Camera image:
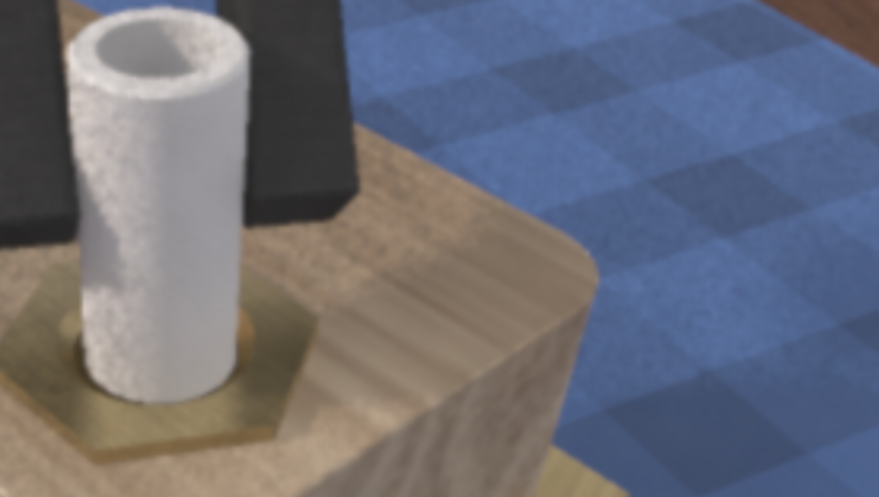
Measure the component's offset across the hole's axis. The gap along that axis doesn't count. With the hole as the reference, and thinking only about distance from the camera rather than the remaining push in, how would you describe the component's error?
Closer to the camera than the target
